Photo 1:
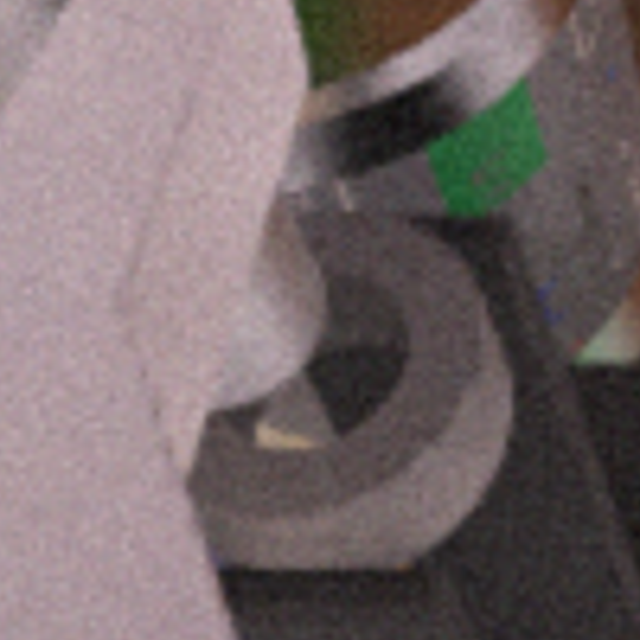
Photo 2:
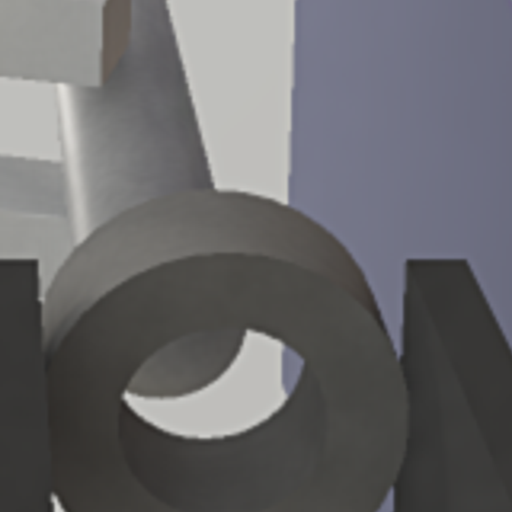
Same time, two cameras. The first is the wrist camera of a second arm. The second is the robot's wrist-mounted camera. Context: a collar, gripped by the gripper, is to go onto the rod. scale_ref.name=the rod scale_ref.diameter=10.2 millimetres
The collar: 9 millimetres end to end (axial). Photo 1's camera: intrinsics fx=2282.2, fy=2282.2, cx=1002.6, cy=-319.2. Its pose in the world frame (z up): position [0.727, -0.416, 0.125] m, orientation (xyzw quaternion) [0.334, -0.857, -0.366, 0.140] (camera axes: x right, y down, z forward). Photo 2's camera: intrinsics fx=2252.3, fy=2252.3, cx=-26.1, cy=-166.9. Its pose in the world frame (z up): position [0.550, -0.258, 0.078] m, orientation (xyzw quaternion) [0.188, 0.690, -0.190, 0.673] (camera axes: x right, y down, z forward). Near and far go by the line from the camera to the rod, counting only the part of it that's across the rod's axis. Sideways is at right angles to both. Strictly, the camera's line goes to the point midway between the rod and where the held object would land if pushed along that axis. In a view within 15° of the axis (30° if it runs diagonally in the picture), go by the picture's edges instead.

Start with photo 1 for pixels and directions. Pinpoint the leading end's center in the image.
[312, 358]
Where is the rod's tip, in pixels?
[233, 322]
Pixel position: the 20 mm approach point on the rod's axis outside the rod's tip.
[324, 488]
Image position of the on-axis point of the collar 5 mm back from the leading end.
[333, 399]
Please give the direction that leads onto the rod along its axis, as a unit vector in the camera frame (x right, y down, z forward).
[-0.04, -0.71, -0.71]
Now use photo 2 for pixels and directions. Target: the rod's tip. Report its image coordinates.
[162, 322]
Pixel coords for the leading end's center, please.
[207, 349]
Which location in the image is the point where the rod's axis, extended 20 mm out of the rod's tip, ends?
[193, 499]
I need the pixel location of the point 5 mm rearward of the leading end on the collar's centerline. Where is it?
[216, 392]
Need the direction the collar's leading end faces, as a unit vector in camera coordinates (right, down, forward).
[0.00, -0.25, 0.97]
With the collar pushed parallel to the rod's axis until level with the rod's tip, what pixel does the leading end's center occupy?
[194, 291]
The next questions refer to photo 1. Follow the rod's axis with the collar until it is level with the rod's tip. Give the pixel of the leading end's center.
[278, 291]
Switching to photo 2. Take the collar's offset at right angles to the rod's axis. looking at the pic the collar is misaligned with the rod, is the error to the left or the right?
to the right
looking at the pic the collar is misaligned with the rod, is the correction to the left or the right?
to the left
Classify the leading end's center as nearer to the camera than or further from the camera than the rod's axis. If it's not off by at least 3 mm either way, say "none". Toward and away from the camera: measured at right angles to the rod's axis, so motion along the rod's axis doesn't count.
none
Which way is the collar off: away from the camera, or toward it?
toward
